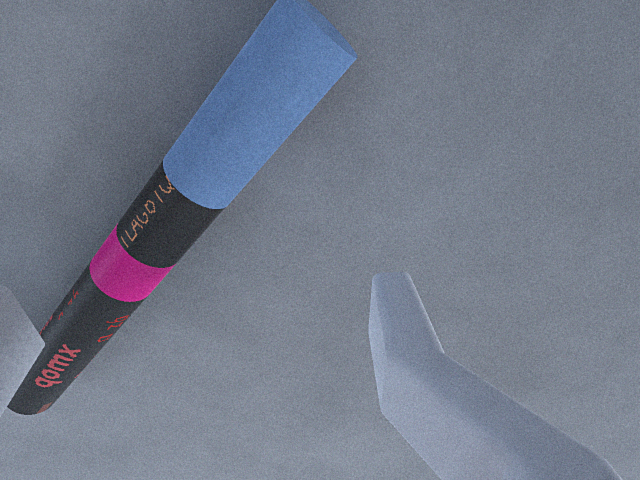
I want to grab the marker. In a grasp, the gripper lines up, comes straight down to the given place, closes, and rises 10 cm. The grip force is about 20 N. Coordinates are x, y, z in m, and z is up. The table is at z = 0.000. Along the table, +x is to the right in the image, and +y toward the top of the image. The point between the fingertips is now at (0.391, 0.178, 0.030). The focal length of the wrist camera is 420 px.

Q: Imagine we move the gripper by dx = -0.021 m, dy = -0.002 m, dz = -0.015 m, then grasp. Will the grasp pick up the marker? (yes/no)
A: no

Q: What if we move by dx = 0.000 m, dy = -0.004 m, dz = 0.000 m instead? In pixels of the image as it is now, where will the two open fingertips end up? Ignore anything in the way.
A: (36, 330) and (368, 319)
